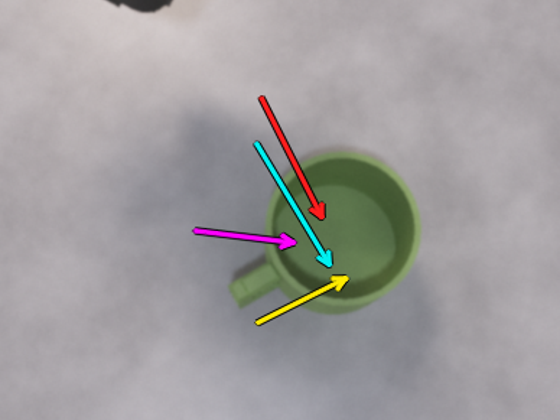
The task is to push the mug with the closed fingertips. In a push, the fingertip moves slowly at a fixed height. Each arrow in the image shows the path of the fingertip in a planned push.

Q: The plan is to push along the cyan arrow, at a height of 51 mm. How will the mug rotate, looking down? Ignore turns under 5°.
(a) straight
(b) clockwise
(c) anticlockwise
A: c
